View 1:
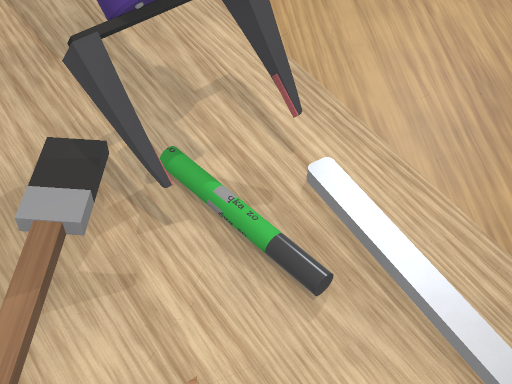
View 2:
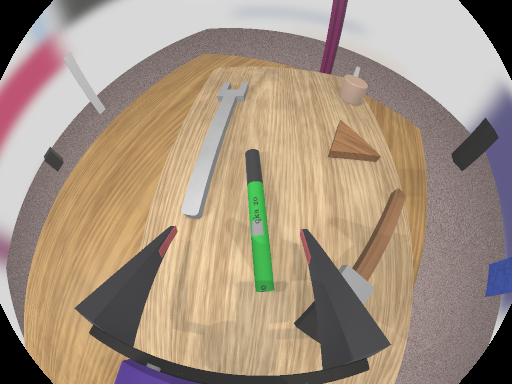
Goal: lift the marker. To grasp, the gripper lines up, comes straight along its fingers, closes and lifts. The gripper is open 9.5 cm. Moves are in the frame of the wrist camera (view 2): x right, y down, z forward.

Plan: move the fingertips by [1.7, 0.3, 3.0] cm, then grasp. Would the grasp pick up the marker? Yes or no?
Yes

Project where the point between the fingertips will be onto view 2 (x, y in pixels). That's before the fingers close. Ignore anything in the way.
[258, 227]
